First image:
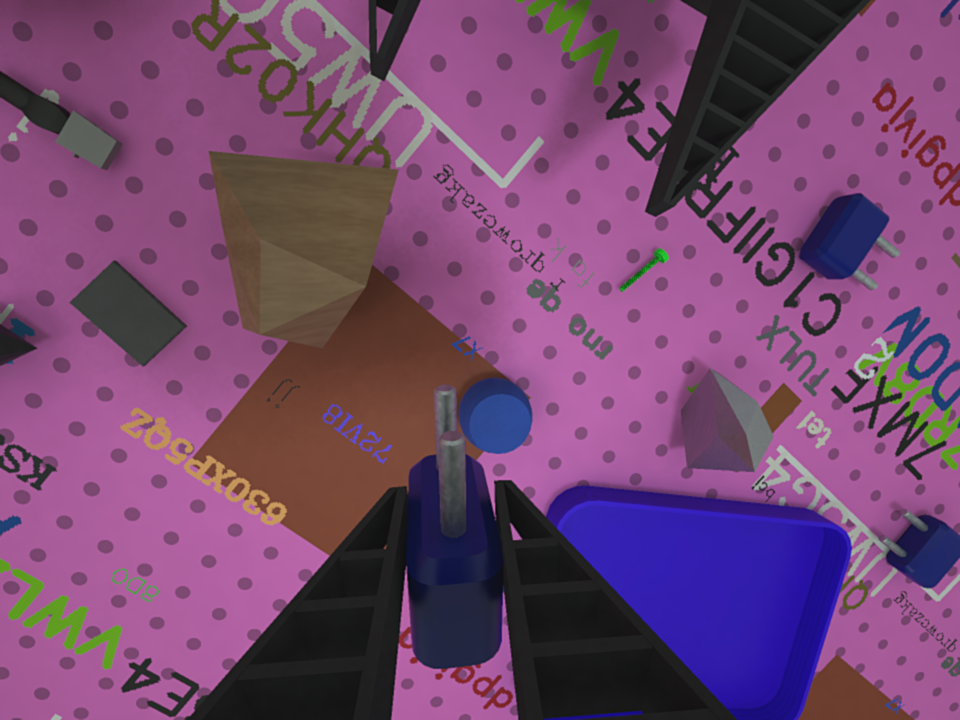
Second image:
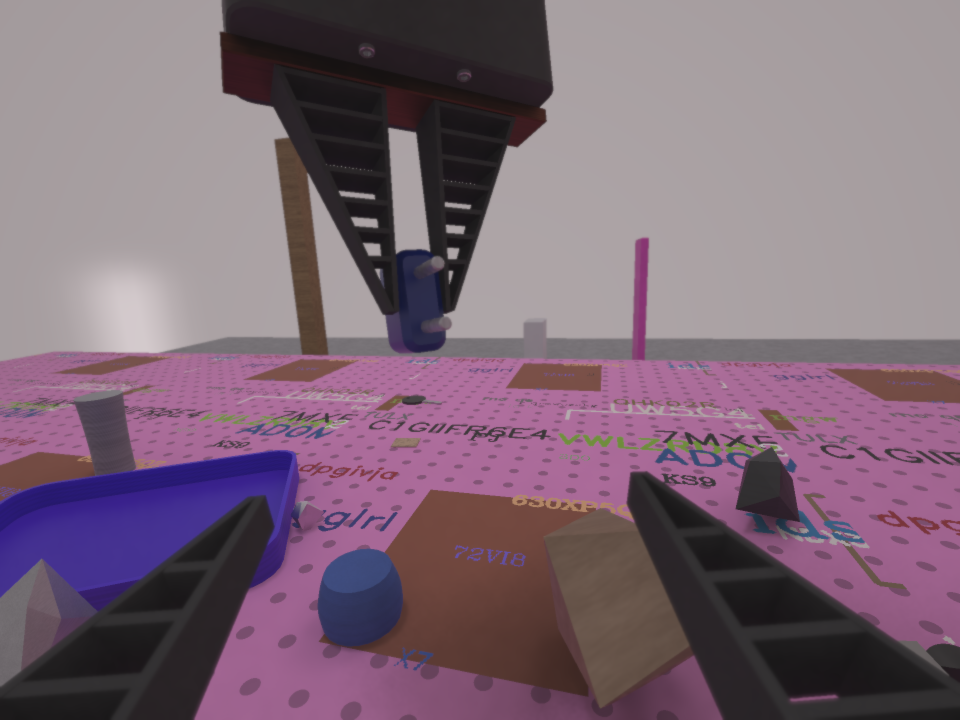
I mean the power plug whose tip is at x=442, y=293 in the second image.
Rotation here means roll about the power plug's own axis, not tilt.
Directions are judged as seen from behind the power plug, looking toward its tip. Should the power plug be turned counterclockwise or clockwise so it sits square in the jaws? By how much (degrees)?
counterclockwise, 4.2°
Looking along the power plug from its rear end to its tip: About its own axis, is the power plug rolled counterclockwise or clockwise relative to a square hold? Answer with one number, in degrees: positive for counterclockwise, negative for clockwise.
-4.2
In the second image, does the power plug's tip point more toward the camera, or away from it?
toward
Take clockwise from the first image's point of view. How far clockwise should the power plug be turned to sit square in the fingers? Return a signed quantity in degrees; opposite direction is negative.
4.2
